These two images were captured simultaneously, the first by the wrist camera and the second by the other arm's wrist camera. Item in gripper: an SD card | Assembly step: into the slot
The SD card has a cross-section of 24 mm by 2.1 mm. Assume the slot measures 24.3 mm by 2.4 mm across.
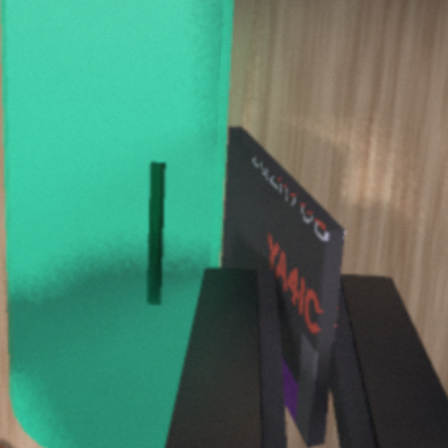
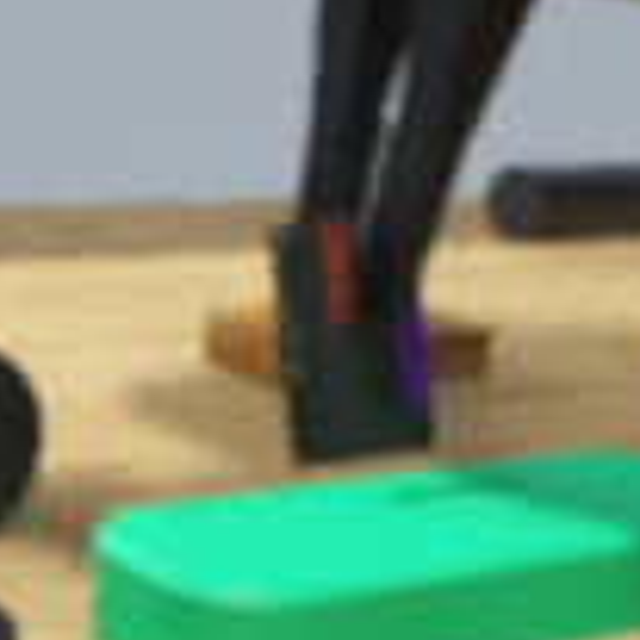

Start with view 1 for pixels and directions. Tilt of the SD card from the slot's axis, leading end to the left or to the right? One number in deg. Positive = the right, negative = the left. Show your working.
Leading end at (230, 201)
30 mm back along its center line: (317, 330)
If it were straight, that would be at (225, 339)
The difference has a component of 91.1 px to the right
At about 9.86 px/mm, that's 91.1 / 9.86 = 9.2 mm
Its tail end leans asin(9.2 / 30) = 18° that way, so its leading end points to the left
Final answer: -18
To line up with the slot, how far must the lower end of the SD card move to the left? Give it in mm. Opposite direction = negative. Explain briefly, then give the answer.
Leading end at (230, 201), slot at (155, 235)
Gap along the axis ≈ 1.6 mm
Pushed straight in, it lands at (230, 197)
Its miss has a component of 67.5 px to the right
Scale that way ≈ 6.45 px/mm
Offset = 67.5 / 6.45 = 10.5 mm
Final answer: 10.5
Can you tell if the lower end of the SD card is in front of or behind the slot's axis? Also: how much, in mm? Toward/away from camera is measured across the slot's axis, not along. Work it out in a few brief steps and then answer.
View 1: leading end at (230, 201), slot at (155, 235)
View 2: leading end at (366, 460), slot at (458, 490)
Let g be the gap along the axis, d the offset away from view 1's camera, and s the offset to the right in view 1
s ≈ 10.5 mm
In view 1 it looks -7.3 mm out along the axis: 0.5 g + 0.86 d - 0.1 s = -7.3
In view 2 it looks 2.4 mm out along the axis: 0.96 g + 0.17 d + 0.22 s = 2.4
Solving: g = 1.5 mm, d = -8.2 mm
Final answer: 8.2 mm in front
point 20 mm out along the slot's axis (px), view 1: (132, 319)
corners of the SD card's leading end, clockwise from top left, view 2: (292, 469), (427, 451), (437, 450), (301, 469)
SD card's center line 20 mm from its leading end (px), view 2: (351, 312)
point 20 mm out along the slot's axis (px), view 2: (477, 344)
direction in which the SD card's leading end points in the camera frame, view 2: [0.10, 0.99, 0.14]
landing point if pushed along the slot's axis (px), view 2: (365, 471)
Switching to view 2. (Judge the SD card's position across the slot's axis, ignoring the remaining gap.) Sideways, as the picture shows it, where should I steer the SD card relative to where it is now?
Further right
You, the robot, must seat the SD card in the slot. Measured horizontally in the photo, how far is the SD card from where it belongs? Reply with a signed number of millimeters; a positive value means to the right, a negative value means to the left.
-12.9 mm
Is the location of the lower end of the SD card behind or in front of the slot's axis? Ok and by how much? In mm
3.6 mm behind
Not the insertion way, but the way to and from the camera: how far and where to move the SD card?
3.6 mm closer to the camera
